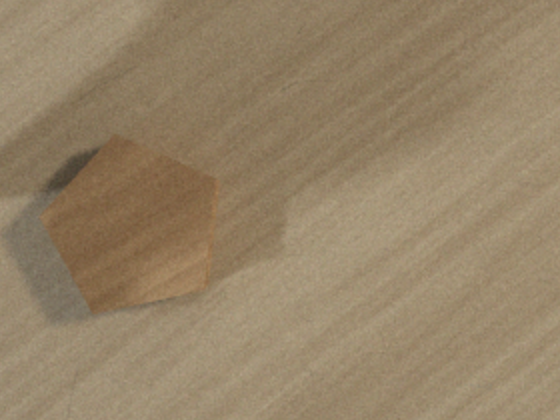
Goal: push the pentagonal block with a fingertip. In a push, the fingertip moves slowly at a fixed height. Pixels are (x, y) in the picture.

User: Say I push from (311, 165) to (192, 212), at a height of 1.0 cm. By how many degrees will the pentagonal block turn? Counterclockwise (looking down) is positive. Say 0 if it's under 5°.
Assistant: 0
